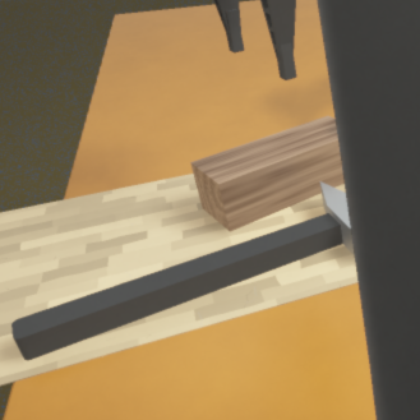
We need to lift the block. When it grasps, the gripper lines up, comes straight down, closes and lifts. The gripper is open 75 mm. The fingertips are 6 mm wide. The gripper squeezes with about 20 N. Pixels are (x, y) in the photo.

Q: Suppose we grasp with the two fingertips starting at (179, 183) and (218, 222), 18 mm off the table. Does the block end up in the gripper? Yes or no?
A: No
